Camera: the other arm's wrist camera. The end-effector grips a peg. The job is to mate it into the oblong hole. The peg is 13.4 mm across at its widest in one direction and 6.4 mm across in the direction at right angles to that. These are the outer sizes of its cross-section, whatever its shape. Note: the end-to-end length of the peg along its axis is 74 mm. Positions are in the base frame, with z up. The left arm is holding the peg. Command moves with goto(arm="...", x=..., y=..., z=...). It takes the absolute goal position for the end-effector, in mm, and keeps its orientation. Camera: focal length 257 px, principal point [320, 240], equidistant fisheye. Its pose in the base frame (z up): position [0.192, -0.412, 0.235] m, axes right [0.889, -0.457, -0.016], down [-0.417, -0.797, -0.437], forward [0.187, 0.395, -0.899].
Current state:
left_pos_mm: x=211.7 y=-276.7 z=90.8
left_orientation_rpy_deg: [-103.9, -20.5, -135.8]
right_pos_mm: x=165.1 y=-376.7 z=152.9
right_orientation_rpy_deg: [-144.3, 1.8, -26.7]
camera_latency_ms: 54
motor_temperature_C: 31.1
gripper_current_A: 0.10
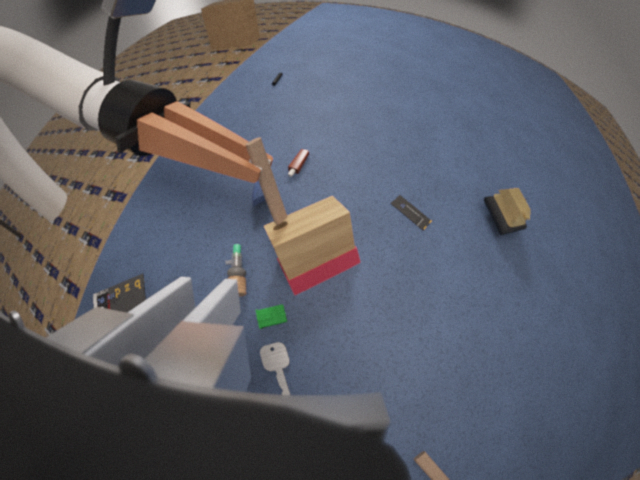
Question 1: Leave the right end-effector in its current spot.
goto(arm="right", x=165.1, y=-376.7, z=152.9)

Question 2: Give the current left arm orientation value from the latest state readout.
[-103.9, -20.5, -135.8]
